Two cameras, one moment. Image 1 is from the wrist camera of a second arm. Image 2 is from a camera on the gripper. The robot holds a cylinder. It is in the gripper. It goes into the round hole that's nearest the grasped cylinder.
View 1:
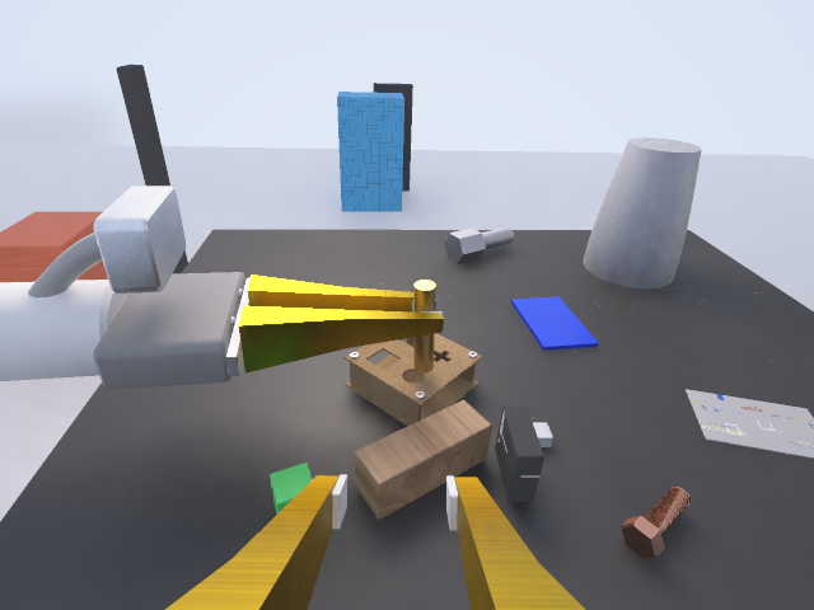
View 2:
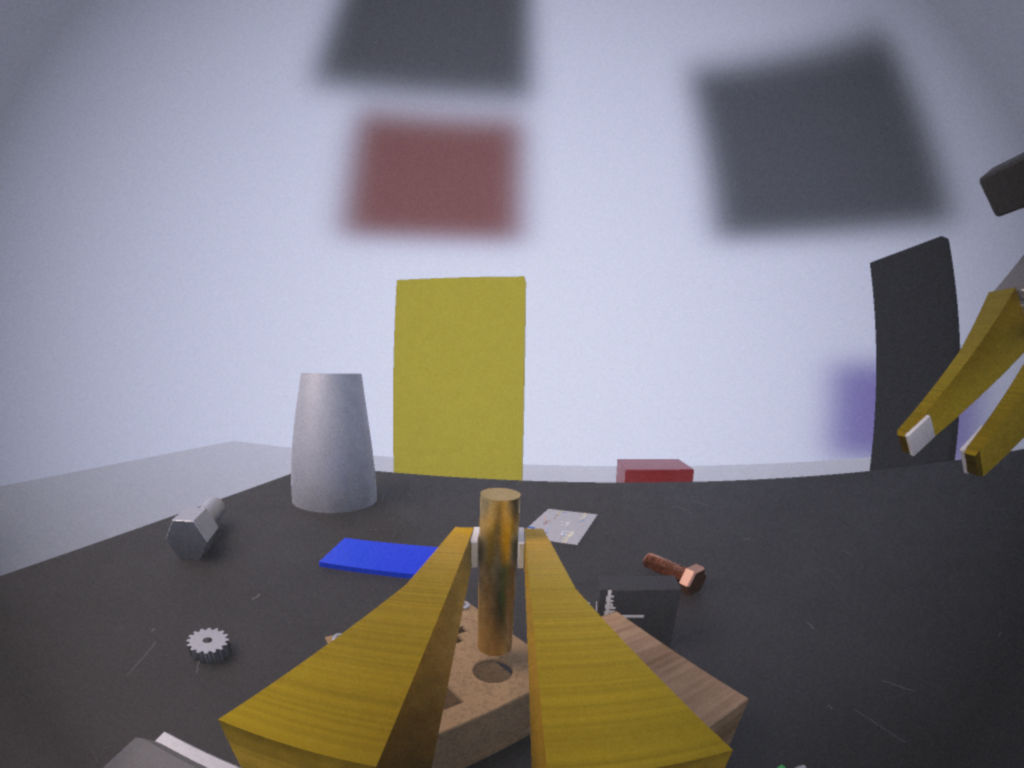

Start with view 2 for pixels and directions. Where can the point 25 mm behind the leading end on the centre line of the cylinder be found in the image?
[496, 596]
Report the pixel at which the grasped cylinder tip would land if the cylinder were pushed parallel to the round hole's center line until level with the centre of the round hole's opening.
[494, 659]
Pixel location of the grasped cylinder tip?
[494, 645]
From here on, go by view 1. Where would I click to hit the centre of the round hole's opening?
[413, 375]
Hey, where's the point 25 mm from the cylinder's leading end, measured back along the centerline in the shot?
[424, 338]
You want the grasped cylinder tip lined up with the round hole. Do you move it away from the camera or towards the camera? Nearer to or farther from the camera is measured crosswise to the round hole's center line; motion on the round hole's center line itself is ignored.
Towards
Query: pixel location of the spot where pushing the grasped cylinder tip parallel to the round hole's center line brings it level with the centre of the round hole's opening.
[423, 375]
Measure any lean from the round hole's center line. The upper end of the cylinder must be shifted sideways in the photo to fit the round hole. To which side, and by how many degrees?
Right, 2°
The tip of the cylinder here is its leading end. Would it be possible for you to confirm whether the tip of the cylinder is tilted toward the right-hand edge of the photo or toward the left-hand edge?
It is tilted toward the right-hand edge.
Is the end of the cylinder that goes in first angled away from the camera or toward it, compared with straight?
away
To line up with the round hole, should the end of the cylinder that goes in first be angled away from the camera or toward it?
toward
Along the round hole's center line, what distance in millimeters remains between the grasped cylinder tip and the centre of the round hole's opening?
7.7 mm
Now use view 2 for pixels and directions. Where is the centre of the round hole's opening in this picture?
[493, 670]
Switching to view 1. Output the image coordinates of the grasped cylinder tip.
[423, 366]
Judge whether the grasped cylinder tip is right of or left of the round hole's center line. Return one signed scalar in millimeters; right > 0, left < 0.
7.0
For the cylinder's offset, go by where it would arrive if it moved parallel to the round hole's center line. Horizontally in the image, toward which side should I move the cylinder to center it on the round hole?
The left.
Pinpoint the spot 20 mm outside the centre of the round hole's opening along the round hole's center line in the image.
[414, 353]
